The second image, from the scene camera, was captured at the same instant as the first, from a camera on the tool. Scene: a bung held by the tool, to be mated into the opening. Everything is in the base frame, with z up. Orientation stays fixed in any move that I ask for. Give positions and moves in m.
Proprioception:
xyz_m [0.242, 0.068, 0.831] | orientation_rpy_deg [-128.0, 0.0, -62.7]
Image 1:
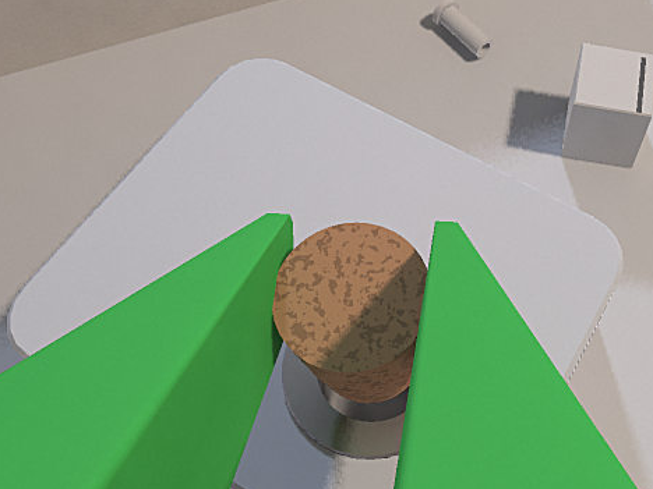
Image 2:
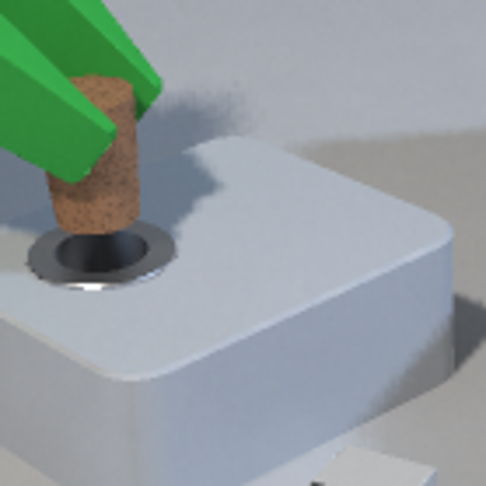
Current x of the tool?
0.242 m
